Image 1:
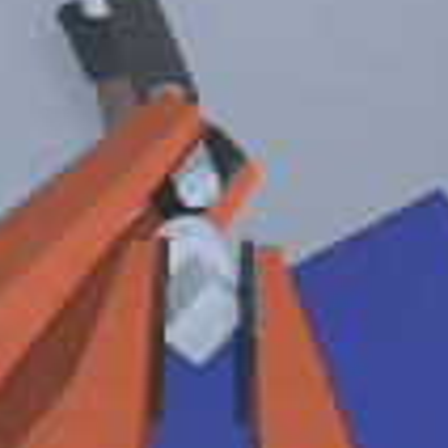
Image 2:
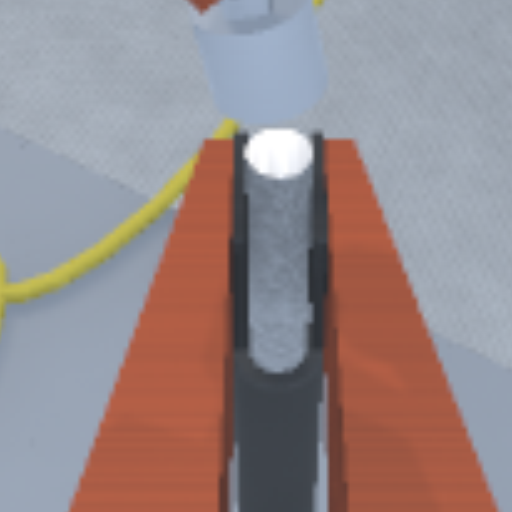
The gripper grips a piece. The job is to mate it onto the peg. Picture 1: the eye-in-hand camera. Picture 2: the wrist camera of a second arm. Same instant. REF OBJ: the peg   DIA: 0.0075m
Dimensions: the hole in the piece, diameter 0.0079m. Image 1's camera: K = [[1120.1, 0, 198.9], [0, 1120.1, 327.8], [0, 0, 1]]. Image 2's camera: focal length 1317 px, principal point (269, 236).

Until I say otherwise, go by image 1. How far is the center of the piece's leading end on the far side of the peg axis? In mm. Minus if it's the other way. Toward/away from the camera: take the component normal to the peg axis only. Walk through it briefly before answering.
Image 1: leading end at (187, 250), peg at (198, 188)
Image 2: leading end at (270, 87), peg at (279, 152)
Let g be the gap along the axis, d the offset away from image 1's camera, and s the offset to the right in image 1
s ≈ -5.2 mm
In image 1 it looks 8.7 mm out along the axis: 0.47 g + 0.88 d + 0.02 s = 8.7
In image 2 it looks 6.5 mm out along the axis: 0.67 g - 0.35 d + 0.65 s = 6.5
Solving: g = 15.6 mm, d = 1.7 mm
Answer: 1.7
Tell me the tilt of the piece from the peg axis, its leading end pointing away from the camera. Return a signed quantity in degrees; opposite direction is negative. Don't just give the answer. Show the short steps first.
If it were straight, the piece would be seen about 31° from end-on
It's seen about 19° from end-on
Its back end leans 31 - 19 = 12° closer to the camera, so its leading end points farther from the camera
Answer: 12
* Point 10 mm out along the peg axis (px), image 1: (208, 215)
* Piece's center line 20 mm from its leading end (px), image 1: (197, 293)
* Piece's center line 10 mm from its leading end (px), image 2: (251, 6)
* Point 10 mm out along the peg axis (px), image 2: (280, 89)
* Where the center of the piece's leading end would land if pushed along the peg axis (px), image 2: (270, 189)
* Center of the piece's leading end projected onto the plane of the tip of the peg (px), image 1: (173, 206)
